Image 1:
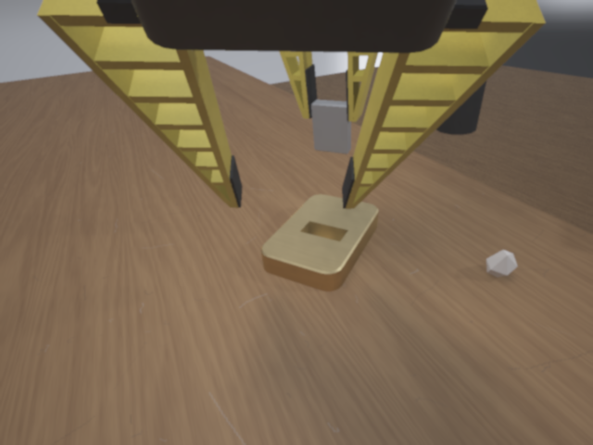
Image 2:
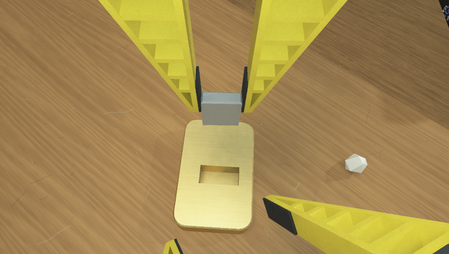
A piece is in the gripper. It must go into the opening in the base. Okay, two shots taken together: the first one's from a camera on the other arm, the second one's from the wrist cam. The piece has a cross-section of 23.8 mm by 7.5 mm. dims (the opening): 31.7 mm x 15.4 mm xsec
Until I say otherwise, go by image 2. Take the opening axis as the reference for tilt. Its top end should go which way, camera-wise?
Away from the camera.

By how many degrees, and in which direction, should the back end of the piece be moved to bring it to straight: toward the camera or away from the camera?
6°, away from the camera

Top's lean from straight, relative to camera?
6° toward the camera.

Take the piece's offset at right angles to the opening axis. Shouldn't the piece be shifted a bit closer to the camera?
Yes

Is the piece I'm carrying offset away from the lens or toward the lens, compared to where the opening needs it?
It's offset away from the lens.

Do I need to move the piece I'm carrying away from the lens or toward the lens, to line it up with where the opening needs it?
I need to move it toward the lens.

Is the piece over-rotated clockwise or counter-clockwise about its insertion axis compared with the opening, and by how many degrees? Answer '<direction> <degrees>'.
counter-clockwise 3

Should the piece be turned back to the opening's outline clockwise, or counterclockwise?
clockwise
